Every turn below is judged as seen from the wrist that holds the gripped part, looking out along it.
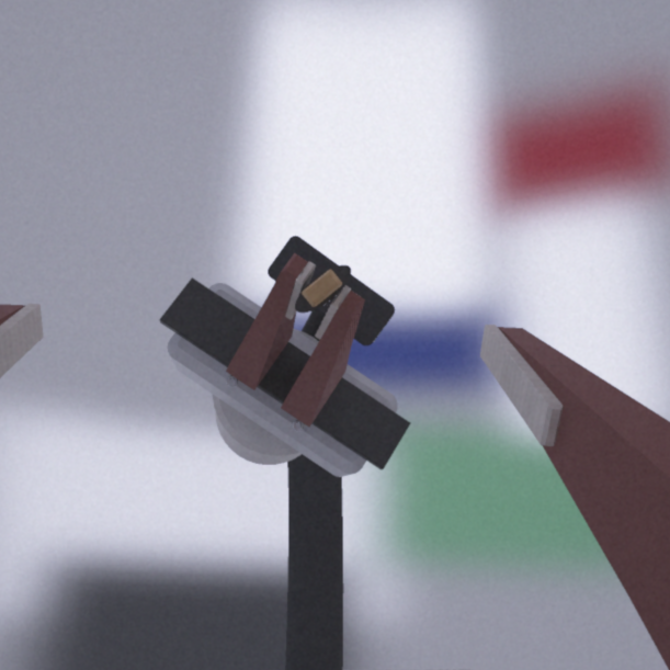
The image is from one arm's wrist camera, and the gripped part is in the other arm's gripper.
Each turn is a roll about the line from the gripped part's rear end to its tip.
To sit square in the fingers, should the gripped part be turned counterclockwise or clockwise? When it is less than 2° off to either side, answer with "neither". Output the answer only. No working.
Clockwise
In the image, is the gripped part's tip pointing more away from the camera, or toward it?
Toward
